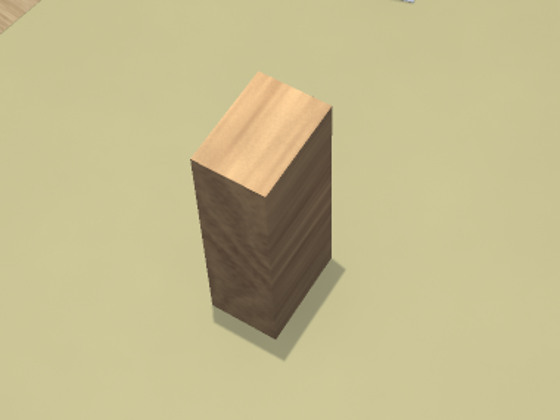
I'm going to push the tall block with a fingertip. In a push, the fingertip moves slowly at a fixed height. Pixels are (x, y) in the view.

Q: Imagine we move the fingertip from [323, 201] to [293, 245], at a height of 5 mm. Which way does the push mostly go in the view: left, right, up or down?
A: down

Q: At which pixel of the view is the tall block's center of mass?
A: [267, 213]

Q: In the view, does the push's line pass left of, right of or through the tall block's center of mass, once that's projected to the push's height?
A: Through it

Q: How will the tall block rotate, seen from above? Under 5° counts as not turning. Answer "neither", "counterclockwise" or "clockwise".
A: neither
